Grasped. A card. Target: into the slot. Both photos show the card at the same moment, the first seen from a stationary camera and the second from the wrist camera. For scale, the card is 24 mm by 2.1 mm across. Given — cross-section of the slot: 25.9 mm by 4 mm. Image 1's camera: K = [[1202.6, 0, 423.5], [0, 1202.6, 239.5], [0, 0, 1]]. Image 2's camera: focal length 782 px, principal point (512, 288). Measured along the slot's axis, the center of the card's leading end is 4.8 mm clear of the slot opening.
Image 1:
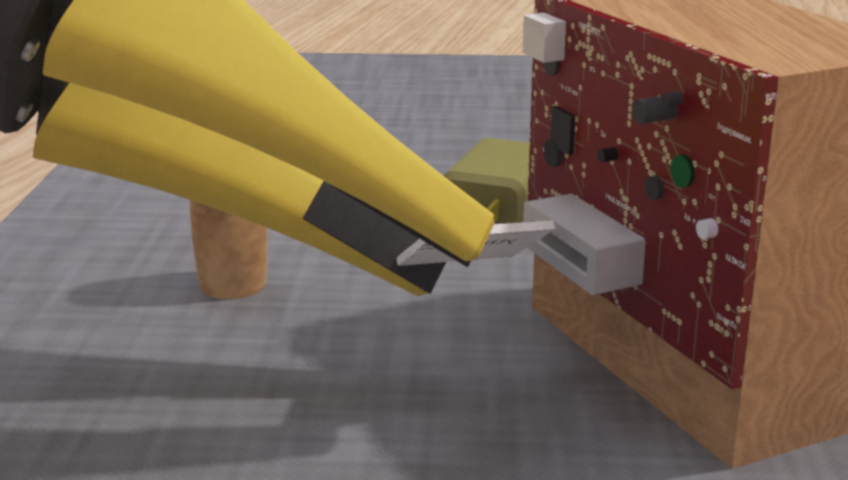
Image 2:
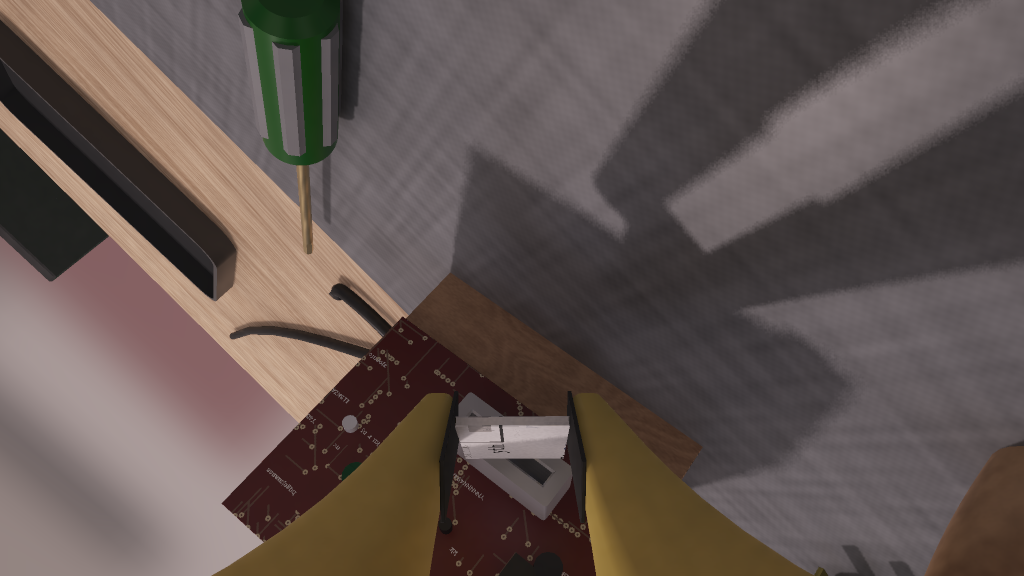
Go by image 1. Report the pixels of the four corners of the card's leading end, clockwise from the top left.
(512, 248), (554, 220), (555, 228), (513, 256)
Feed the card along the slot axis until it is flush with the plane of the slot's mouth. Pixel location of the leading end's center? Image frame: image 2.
(514, 460)
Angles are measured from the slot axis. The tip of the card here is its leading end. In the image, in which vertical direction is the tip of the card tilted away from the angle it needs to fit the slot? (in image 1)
Down
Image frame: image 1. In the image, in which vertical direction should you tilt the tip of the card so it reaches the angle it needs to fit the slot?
Up
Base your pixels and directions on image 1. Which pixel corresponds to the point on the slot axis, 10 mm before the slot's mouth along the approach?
(522, 253)
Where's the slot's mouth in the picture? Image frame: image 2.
(506, 447)
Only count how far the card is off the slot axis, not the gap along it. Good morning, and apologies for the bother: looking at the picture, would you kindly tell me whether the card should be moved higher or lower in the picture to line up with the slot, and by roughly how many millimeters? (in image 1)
Lower, by 3 mm
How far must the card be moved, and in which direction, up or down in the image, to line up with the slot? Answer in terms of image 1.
3 mm down
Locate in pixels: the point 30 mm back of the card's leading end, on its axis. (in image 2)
(512, 423)
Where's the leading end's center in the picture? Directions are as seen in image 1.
(533, 239)
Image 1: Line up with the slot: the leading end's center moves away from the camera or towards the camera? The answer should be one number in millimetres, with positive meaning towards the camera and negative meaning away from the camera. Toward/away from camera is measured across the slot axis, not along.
3
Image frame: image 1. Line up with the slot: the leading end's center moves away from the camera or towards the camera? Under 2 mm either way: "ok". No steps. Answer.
towards
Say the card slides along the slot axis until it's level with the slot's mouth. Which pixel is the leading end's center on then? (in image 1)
(549, 235)
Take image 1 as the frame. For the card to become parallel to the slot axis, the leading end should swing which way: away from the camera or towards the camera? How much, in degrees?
0°
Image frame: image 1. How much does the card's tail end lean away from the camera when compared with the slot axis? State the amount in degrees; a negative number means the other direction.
0
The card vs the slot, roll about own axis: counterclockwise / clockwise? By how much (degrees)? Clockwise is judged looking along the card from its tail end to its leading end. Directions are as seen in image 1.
counterclockwise, 38°
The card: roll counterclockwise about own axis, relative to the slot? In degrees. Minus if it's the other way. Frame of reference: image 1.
38
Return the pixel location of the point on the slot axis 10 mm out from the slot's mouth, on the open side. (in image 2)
(506, 433)
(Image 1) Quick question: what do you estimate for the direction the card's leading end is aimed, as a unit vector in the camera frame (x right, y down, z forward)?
[0.92, -0.07, 0.38]
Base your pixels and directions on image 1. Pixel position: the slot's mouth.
(557, 246)
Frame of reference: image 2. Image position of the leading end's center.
(514, 454)
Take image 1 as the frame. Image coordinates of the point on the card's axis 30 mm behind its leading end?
(421, 247)
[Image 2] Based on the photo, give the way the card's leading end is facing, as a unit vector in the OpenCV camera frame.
[0.02, 0.41, 0.91]
